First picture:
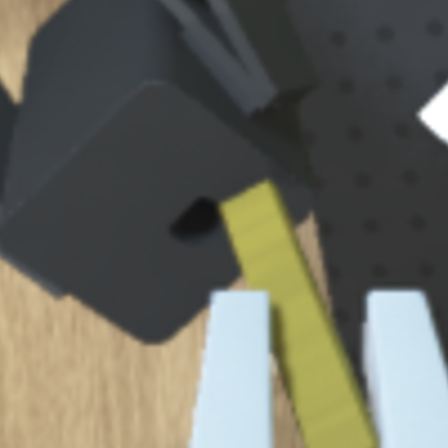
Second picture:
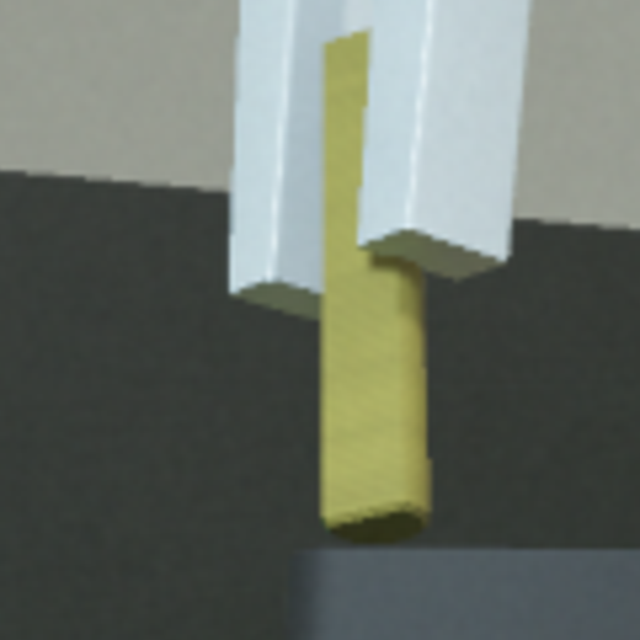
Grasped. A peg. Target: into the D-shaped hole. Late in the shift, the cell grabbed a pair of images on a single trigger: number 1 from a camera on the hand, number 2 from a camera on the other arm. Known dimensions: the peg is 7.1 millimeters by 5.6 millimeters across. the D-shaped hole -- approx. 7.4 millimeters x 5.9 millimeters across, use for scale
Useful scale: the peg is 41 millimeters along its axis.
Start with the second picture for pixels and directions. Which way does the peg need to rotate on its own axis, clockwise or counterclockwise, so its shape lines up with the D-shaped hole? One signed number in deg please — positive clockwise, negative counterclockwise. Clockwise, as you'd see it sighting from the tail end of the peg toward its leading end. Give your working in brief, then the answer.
Across its leading end, its midline runs from [335, 535] to [418, 517]
Matched to the D-shaped hole, that would run from [330, 528] to [422, 524]
So it's rolled about 21° clockwise
Answer: -21

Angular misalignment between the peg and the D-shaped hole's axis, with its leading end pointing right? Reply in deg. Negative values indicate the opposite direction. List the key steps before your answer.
Leading end at [376, 526]
30 mm back along its center line: [371, 159]
If it were straight, that would be at [390, 119]
The difference has a component of 20.9 px left
At about 13.76 px/mm, that's 20.9 / 13.76 = 1.5 mm
Its tail end leans asin(1.5 / 30) = 3° that way, so its leading end points right
Answer: 3

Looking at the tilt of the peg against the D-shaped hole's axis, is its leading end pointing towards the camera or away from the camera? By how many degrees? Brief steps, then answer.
Leading end at [376, 526]
30 mm back along its center line: [371, 159]
If it were straight, that would be at [390, 119]
The difference has a component of 34.1 px away from the camera
At about 5.98 px/mm, that's 34.1 / 5.98 = 5.7 mm
Its tail end leans asin(5.7 / 30) = 11° that way, so its leading end points towards the camera
Answer: Towards, 11°

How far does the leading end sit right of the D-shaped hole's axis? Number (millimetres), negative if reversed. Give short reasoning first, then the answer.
Leading end at [376, 526], D-shaped hole at [509, 606]
Gap along the axis ≈ 5.5 mm
Pushed straight in, it lands at [374, 606]
Its miss has a component of 135.2 px left
Scale that way ≈ 15.05 px/mm
Offset = 135.2 / 15.05 = 9.0 mm
Answer: -9.0

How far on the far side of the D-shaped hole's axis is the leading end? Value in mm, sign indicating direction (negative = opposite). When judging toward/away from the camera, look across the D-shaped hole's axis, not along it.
0.8
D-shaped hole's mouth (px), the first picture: [196, 221]
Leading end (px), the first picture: [250, 201]
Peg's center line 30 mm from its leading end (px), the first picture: [321, 386]
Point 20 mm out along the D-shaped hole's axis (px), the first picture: [201, 325]
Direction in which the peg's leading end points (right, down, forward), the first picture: [-0.22, -0.56, 0.80]
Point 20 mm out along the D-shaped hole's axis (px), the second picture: [513, 322]
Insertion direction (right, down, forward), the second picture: [0.00, 0.97, -0.26]
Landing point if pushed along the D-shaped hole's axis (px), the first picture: [248, 176]

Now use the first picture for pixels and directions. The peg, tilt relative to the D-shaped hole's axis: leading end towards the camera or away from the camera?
Towards
